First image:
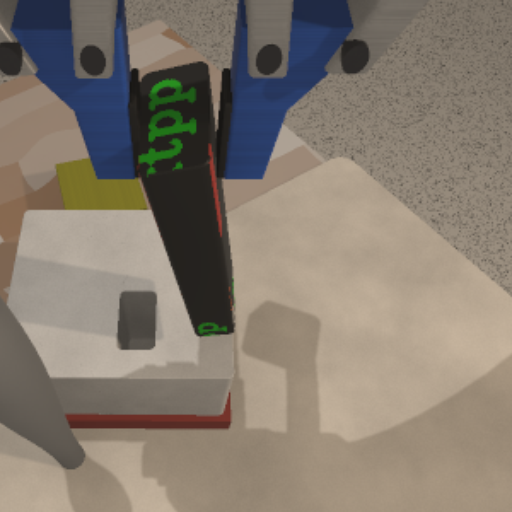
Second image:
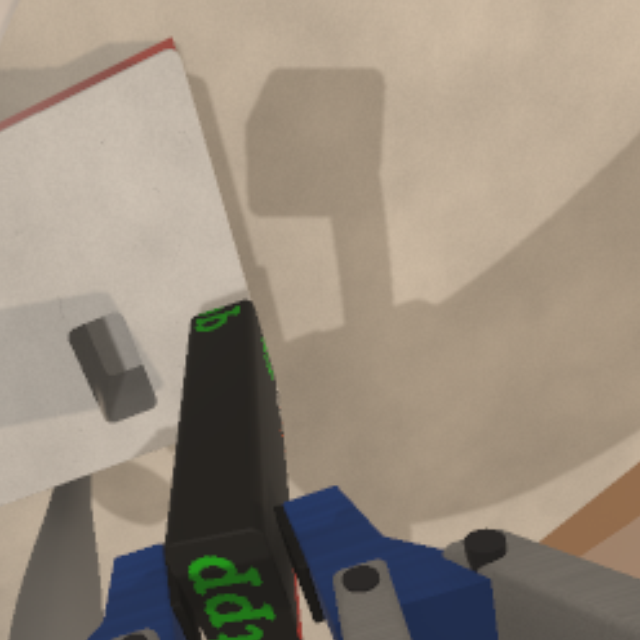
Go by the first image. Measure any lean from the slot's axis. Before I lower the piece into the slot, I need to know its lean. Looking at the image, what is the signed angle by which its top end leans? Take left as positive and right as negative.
11°
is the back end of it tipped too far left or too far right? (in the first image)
left
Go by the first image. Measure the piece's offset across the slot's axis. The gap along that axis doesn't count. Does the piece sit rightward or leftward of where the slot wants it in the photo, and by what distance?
Rightward, 31 mm
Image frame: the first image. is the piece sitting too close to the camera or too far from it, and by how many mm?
too close to the camera, 4 mm
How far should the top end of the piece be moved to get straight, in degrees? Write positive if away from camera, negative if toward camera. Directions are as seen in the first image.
+6°
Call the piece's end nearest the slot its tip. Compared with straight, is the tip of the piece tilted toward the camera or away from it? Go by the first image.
The tip is tilted 6° away from the camera.
